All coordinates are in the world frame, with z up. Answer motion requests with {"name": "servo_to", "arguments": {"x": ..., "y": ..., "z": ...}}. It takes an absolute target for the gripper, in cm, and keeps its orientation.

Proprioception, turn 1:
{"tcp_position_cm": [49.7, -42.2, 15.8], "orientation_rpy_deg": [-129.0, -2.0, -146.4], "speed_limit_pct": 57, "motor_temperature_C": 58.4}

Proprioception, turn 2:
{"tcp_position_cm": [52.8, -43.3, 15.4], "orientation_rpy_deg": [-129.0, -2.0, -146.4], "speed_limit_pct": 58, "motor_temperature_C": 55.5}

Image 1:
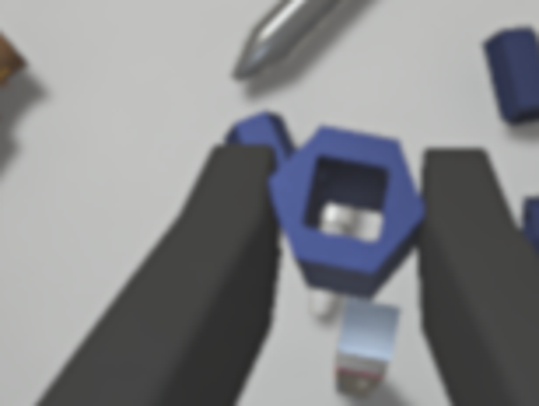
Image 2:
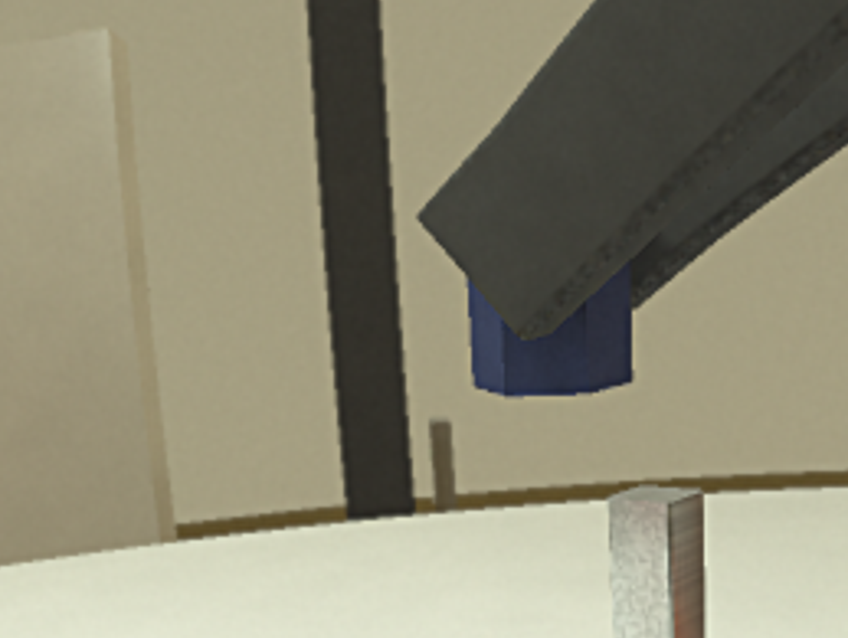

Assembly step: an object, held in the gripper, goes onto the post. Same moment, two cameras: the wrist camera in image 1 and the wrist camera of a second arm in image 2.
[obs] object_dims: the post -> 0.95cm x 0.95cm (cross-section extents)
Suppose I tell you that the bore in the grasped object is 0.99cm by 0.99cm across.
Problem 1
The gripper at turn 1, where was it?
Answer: [49.7, -42.2, 15.8]
